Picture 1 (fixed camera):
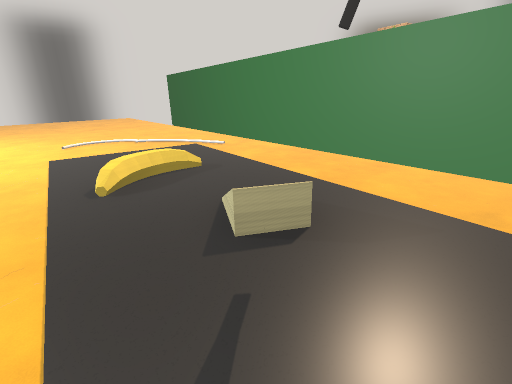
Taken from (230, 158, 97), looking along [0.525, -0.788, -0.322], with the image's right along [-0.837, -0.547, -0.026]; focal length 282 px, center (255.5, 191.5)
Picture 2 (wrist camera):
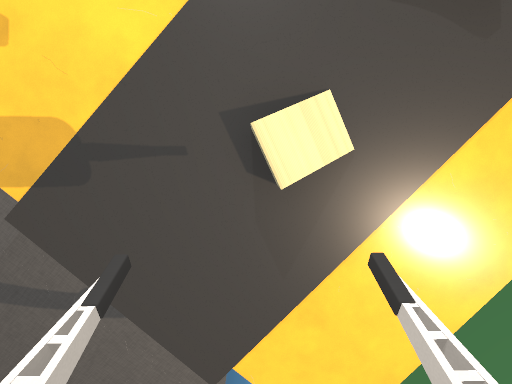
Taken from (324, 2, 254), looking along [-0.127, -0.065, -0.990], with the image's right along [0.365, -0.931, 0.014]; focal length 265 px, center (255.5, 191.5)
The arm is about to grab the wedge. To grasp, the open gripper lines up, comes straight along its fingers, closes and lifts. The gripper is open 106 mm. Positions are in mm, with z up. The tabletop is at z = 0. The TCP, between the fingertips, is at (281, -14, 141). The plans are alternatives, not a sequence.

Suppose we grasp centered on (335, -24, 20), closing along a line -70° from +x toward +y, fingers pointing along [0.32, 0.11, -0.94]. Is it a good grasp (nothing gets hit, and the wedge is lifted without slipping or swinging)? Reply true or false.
false

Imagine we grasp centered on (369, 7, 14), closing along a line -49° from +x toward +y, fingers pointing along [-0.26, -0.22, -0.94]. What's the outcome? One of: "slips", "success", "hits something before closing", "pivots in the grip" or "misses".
misses

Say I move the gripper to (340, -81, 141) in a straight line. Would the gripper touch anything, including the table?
No
